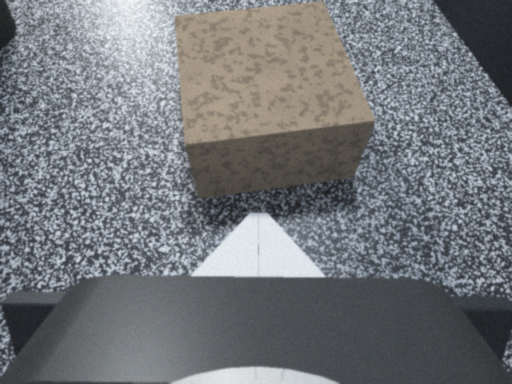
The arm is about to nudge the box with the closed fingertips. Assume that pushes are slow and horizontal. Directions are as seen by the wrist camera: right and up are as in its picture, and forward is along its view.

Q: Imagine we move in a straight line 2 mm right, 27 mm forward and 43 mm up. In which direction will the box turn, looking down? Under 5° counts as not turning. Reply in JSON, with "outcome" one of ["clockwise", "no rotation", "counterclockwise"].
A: {"outcome": "no rotation"}

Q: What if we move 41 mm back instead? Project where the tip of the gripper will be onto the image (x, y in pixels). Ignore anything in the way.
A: (259, 233)
